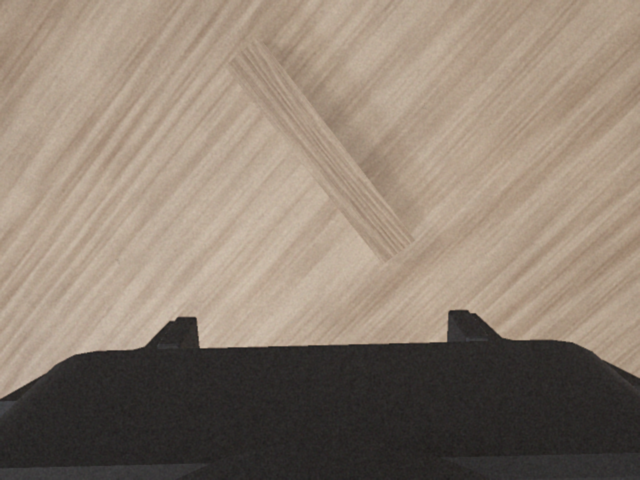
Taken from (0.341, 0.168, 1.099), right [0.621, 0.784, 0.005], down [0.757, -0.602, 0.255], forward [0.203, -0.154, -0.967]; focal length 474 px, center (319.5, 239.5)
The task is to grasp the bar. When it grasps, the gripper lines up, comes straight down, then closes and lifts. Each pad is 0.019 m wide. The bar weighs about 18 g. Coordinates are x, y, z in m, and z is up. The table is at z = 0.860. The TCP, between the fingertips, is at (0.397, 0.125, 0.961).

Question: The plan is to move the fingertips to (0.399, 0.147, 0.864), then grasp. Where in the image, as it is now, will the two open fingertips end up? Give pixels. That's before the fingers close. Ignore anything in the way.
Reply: (280, 235) and (434, 232)

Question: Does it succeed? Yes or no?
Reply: Yes
